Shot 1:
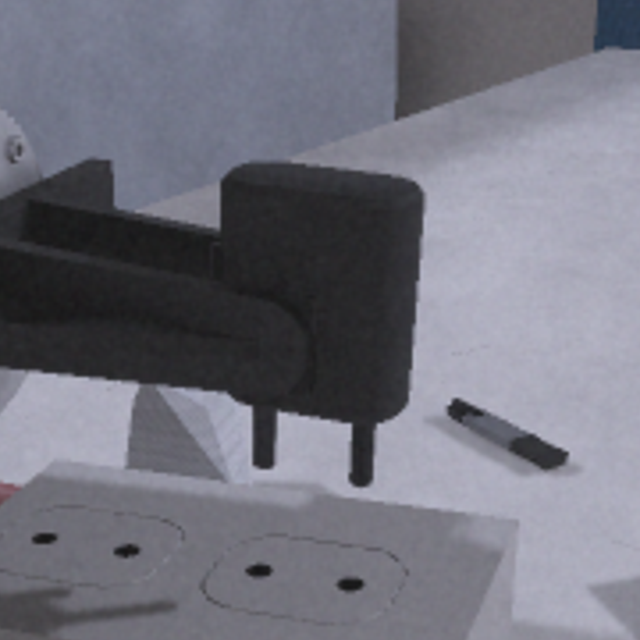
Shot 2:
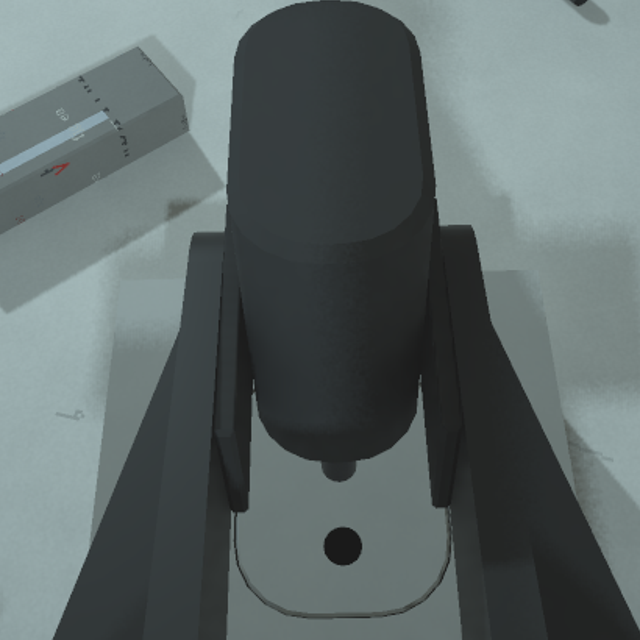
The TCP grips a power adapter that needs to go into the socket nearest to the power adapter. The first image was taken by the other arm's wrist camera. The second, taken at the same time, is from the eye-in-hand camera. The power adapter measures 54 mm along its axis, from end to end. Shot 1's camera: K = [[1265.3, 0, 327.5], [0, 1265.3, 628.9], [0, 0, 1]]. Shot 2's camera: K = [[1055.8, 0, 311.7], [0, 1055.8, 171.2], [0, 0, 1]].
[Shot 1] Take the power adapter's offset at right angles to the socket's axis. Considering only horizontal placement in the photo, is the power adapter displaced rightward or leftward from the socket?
It's displaced rightward.

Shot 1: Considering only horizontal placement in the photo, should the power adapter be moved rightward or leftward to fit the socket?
It should be moved leftward.

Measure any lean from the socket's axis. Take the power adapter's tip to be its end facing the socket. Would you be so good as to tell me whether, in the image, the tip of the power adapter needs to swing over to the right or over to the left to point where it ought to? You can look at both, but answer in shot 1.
It needs to swing 3° over to the right.

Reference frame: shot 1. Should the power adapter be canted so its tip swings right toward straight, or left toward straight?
Right

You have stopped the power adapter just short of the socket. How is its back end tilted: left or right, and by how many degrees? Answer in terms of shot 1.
Right, 3°
